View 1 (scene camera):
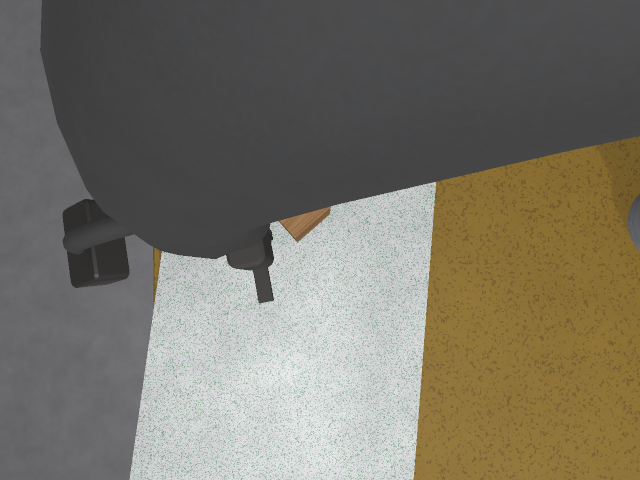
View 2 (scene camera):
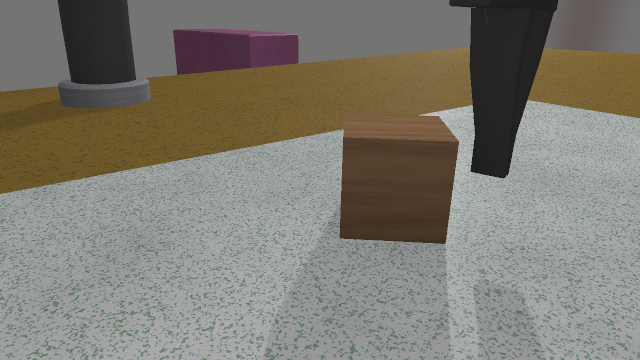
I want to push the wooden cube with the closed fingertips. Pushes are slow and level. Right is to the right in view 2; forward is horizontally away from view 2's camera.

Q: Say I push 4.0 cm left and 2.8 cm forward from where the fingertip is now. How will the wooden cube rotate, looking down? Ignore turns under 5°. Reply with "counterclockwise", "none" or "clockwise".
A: counterclockwise
